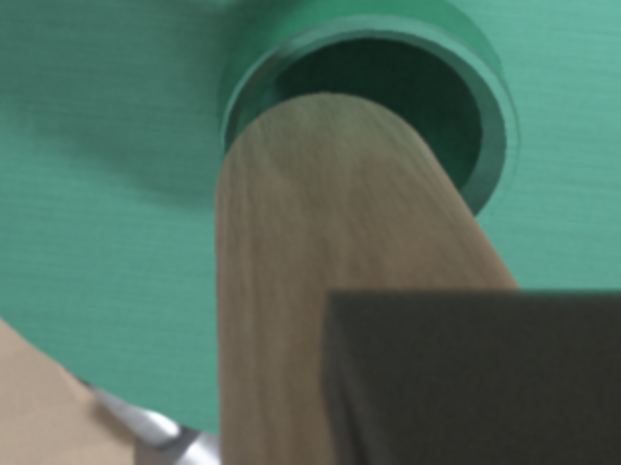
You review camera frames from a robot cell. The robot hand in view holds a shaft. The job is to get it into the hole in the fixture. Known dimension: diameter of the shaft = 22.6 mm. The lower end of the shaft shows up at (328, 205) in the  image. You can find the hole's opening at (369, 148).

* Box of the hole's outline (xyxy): [254, 47, 486, 244]
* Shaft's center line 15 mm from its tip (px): (340, 243)
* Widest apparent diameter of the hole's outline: 231 px
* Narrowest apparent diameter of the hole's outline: 196 px
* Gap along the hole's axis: 5 mm
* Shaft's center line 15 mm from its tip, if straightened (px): (344, 303)
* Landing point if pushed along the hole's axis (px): (324, 179)

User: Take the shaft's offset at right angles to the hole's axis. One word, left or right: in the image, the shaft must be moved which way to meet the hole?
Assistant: right

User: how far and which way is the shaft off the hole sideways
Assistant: 5 mm left

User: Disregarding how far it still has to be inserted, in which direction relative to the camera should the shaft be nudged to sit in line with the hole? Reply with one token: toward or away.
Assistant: toward

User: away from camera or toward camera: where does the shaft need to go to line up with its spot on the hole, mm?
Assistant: toward camera, 3 mm

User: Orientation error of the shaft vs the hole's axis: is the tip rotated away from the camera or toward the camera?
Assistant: Away

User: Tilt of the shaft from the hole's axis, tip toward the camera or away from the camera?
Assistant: Away
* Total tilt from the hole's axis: 22°
